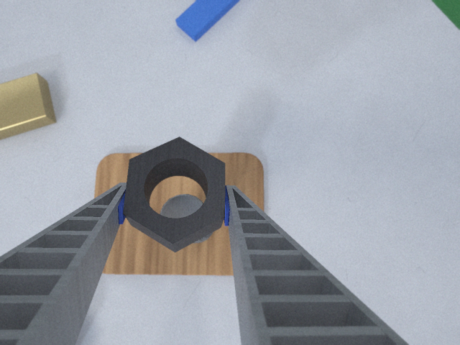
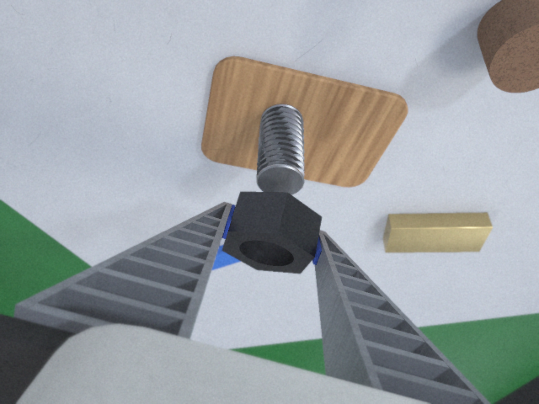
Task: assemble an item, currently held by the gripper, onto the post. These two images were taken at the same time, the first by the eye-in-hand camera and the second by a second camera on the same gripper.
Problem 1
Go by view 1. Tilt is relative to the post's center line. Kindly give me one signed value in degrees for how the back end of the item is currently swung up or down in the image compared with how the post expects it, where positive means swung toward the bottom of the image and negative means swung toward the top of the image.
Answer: -10°
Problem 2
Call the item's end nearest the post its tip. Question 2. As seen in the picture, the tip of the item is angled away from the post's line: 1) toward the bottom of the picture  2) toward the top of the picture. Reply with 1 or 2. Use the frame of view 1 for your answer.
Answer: 1
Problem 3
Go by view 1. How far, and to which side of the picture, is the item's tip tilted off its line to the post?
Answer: 8° to the left
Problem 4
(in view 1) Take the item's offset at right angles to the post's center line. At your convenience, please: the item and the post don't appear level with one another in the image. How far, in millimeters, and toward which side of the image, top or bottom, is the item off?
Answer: Toward the top, 5.8 mm
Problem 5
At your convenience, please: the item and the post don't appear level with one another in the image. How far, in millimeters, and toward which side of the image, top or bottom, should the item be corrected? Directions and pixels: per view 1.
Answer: Toward the bottom, 5.8 mm
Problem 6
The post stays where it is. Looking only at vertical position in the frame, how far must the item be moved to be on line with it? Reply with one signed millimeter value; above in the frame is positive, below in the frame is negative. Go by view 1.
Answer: -5.8 mm
